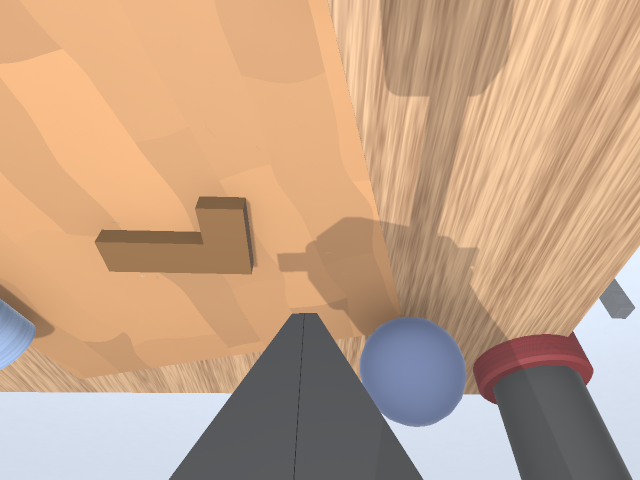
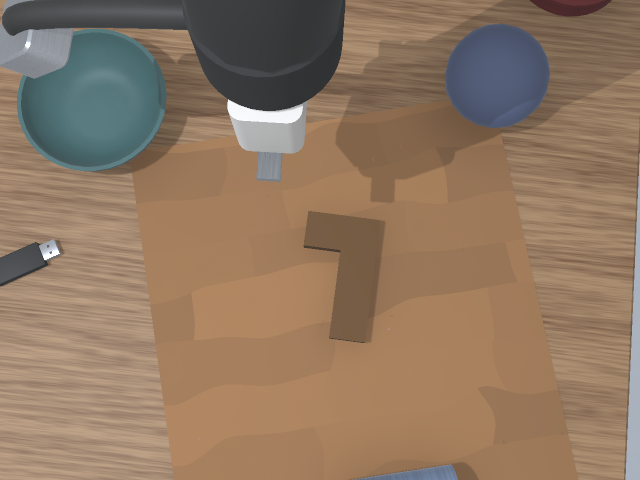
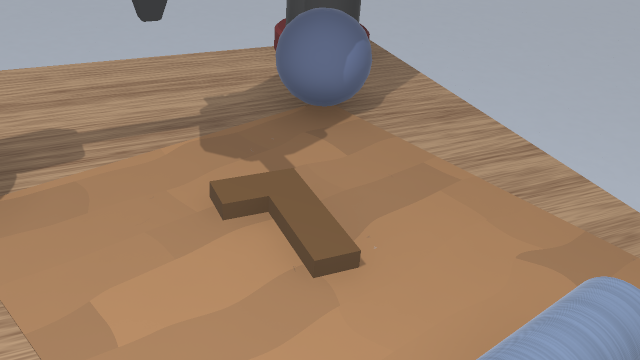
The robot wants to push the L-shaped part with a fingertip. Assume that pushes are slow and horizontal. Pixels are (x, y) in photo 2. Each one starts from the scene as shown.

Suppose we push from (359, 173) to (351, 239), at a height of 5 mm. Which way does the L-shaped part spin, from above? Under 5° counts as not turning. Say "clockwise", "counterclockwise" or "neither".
neither

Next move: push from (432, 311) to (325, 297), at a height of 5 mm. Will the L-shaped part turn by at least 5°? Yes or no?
Yes

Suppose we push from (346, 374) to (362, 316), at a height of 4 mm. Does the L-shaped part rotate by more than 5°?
Yes

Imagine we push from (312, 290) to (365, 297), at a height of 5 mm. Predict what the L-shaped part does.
It slides, and turns counterclockwise by about 35° (seen from above).

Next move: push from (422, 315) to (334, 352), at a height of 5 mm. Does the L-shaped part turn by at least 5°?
Yes
